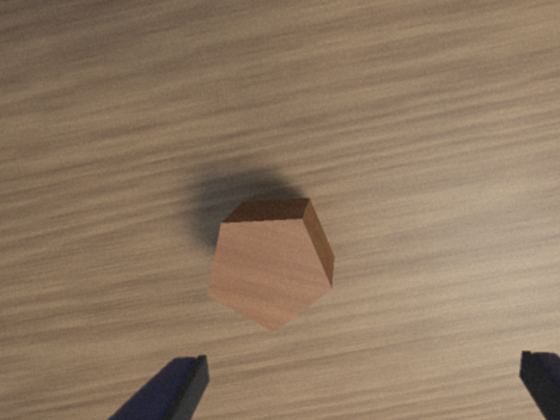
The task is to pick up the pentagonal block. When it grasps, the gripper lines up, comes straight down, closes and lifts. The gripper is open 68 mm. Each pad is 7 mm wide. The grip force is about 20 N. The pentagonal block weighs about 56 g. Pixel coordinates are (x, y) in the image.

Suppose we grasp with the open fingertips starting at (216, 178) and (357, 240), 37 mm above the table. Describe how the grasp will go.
It slips out as the fingers close.
